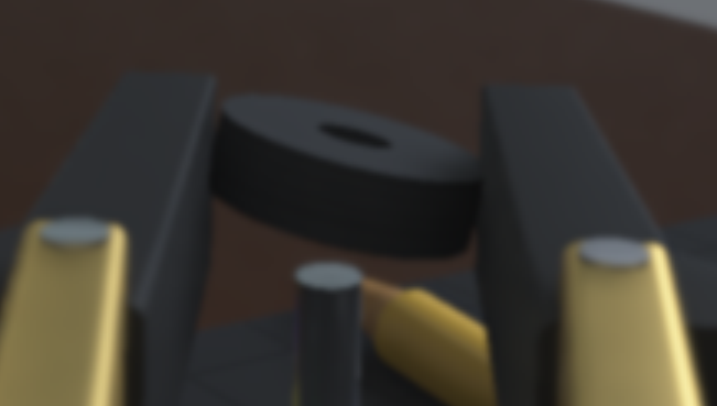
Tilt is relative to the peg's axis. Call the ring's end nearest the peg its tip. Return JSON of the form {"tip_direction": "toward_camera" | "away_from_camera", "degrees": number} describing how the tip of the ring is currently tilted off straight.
{"tip_direction": "toward_camera", "degrees": 5}
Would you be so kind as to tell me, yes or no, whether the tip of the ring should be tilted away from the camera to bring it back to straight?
Yes
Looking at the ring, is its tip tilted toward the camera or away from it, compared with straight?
toward
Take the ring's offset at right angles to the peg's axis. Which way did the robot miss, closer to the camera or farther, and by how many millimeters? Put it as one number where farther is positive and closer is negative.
-3 mm
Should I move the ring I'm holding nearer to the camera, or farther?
I should move it farther.
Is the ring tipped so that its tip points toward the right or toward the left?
Its tip points toward the left.
